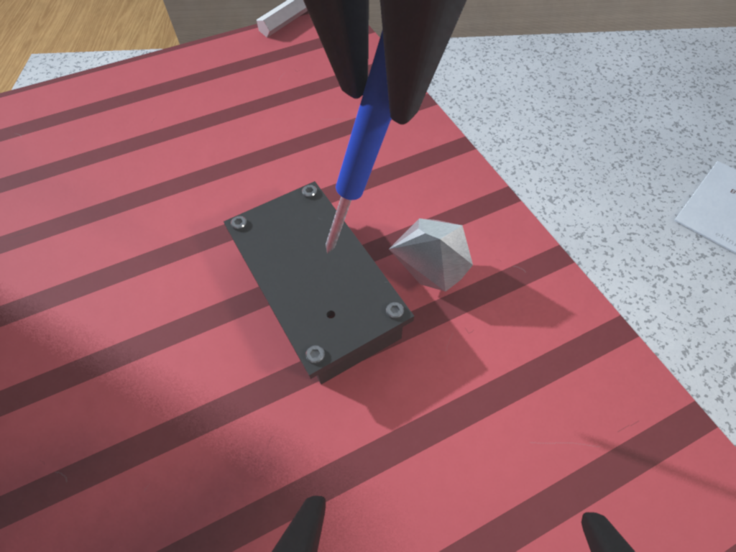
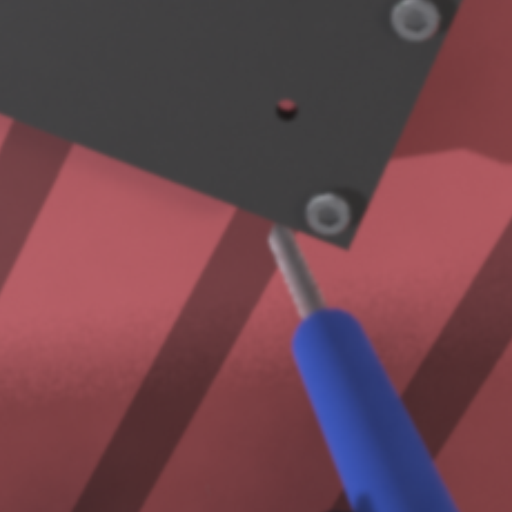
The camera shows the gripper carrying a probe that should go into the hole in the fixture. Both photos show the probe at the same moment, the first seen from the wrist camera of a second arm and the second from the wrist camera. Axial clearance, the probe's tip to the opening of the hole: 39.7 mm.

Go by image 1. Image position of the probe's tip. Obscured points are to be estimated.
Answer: (327, 253)
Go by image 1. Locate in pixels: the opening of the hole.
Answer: (330, 314)
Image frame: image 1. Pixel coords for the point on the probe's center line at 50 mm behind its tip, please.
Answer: (366, 138)
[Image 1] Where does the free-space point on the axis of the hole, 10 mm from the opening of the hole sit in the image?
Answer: (328, 302)
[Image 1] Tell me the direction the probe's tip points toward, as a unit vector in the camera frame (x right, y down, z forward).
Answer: [-0.26, 0.48, 0.84]
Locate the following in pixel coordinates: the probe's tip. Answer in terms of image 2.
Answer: (275, 225)
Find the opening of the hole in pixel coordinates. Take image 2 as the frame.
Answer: (286, 110)
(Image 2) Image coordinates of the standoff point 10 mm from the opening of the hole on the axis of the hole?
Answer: (283, 139)
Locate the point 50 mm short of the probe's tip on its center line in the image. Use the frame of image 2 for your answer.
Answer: (372, 440)
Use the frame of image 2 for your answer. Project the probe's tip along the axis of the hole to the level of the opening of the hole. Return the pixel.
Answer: (292, 95)
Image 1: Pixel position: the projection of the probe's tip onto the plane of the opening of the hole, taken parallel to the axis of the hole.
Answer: (336, 310)
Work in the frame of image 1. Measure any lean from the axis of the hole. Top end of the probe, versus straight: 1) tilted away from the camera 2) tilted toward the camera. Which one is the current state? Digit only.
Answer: 2
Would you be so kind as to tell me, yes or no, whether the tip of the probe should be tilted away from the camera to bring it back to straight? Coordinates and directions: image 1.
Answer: No
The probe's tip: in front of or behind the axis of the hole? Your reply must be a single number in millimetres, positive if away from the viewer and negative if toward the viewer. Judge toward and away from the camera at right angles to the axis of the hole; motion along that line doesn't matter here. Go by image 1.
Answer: 1
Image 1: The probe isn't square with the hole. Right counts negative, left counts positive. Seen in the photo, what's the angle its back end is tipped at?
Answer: -14.9°
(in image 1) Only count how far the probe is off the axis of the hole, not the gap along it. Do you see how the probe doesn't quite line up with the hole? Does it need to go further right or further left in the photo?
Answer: It needs to go further left.
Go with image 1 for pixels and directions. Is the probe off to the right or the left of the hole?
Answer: It's off to the right.
